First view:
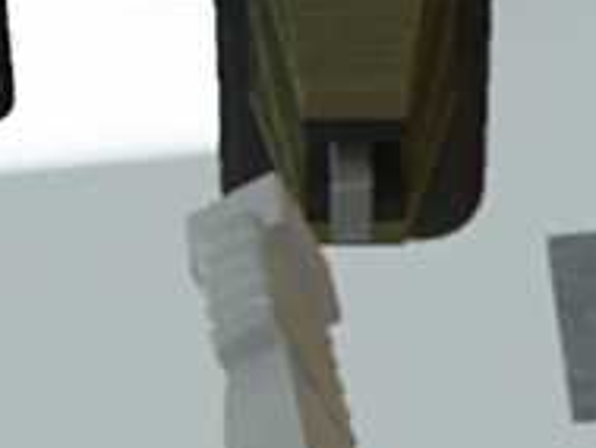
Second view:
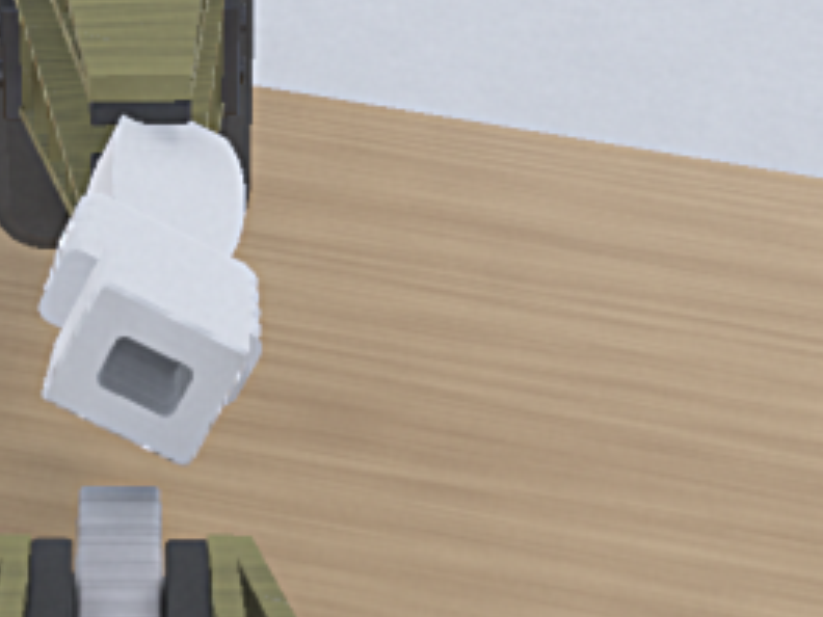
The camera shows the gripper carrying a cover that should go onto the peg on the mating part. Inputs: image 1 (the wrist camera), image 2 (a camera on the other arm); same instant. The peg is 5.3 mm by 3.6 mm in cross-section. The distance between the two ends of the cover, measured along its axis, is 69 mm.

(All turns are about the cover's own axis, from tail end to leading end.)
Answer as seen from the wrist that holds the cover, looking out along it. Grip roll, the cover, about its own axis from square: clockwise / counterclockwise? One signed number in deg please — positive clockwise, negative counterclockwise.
-27
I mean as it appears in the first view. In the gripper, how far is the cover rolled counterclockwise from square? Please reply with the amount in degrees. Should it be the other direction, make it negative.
27
